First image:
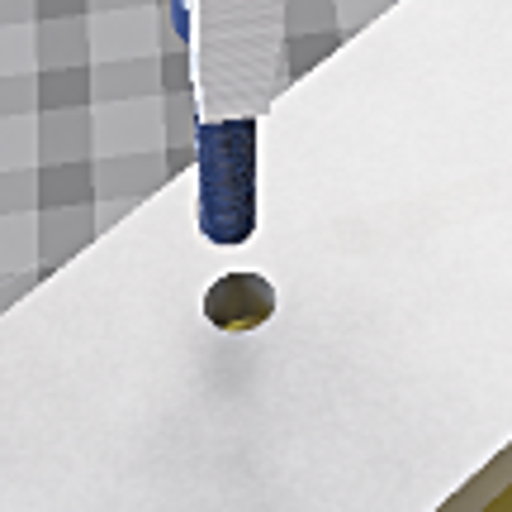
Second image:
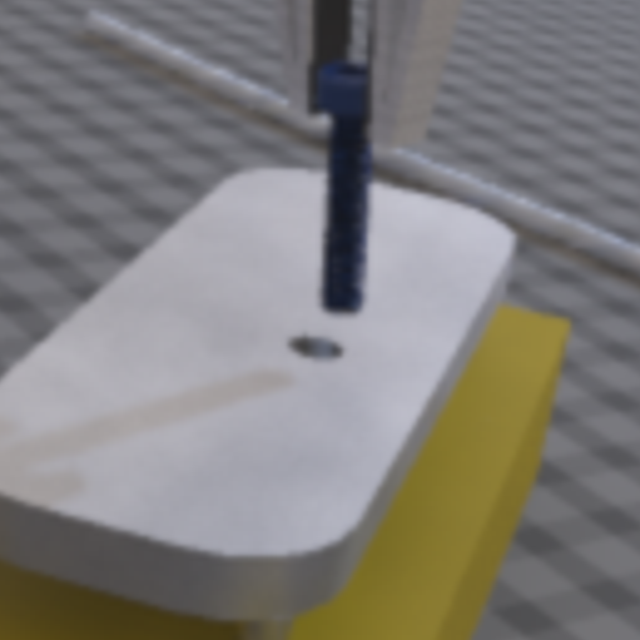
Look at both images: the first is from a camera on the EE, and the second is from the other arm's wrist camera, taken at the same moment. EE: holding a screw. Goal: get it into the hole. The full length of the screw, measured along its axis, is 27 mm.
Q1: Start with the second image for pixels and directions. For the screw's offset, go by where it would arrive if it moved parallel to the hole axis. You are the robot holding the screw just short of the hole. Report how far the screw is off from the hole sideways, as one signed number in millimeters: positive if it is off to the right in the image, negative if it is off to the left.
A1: +2.1 mm

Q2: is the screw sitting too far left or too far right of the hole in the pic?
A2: too far right

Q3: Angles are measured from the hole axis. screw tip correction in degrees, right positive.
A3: -6

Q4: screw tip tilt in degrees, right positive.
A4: 6

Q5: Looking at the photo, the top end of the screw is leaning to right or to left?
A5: left

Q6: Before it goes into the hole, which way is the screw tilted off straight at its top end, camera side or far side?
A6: Camera side

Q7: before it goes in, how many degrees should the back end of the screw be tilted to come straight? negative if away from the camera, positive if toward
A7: -4°

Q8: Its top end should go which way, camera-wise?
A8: Away from the camera.

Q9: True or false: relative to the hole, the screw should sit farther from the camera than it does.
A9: True

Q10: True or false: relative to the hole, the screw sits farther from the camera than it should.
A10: False
